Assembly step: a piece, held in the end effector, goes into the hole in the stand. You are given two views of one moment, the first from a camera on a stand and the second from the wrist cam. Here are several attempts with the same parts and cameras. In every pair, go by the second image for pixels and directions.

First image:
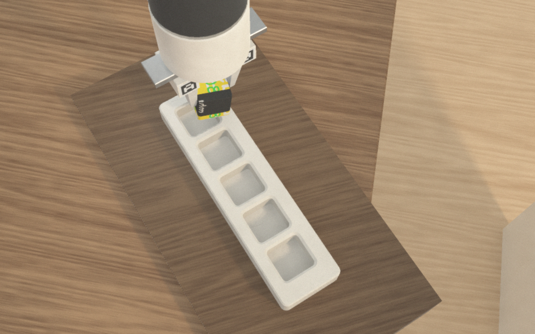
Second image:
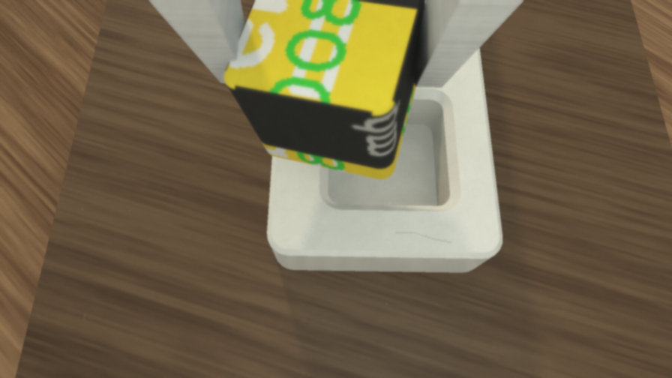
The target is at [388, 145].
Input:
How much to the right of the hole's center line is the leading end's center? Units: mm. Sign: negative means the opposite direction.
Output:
-11.6
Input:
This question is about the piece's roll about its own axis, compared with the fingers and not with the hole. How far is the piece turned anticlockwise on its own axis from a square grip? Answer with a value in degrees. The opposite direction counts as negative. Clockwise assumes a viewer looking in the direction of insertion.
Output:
-15
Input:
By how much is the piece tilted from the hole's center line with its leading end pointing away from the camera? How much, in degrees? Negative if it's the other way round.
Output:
2
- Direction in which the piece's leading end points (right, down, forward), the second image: [0.12, 0.35, 0.93]

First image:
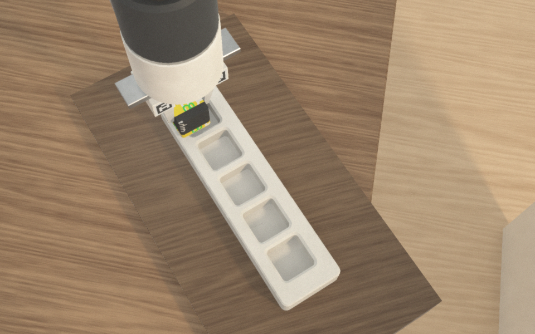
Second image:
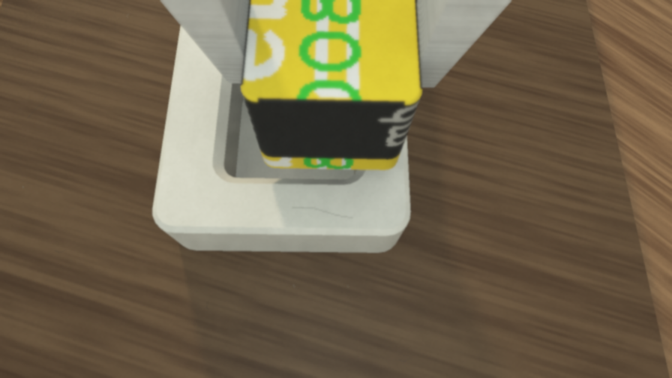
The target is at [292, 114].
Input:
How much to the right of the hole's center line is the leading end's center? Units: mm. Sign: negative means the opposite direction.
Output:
8.6
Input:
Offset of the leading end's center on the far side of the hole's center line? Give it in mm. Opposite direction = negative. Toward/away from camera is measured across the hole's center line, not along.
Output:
-0.9
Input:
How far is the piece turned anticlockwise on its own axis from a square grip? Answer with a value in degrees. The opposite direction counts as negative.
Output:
0
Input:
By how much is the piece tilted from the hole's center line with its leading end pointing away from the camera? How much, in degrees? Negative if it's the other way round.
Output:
0
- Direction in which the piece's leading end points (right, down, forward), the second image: [-0.02, 0.34, 0.94]

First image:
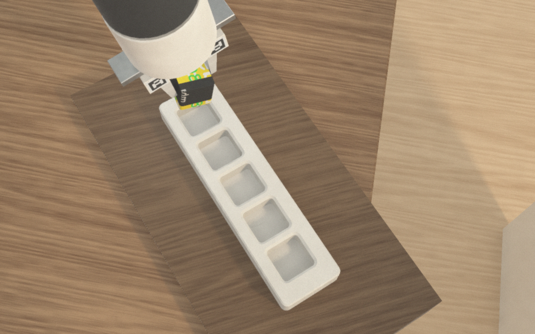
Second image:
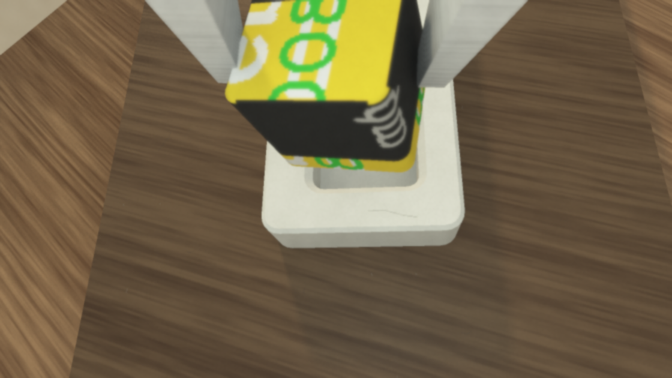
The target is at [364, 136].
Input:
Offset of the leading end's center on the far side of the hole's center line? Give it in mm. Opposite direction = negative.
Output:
-7.9
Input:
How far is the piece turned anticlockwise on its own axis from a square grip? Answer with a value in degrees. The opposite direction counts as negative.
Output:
-10
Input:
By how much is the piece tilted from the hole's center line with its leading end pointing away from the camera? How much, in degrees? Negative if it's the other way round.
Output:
-2
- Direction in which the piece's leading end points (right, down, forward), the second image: [0.30, 0.35, 0.89]

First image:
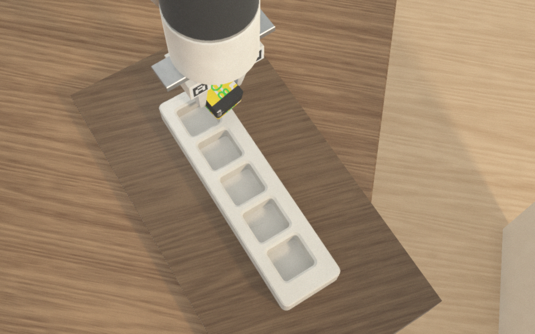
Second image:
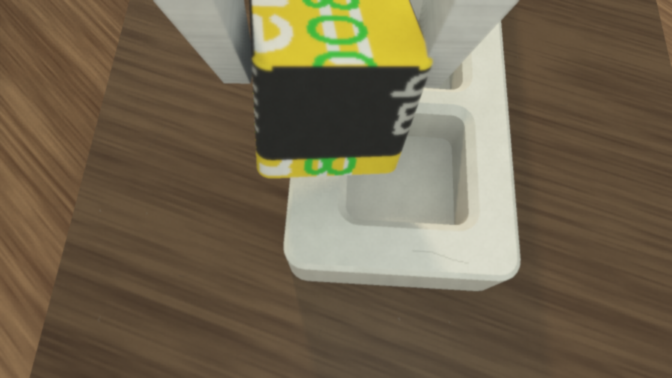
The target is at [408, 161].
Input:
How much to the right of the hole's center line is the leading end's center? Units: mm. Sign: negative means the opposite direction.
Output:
-20.9
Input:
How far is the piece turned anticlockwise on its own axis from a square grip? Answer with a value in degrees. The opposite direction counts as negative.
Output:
8
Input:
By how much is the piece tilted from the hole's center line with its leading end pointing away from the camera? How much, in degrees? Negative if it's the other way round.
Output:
-16
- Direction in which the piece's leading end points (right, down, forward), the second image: [-0.11, 0.58, 0.81]
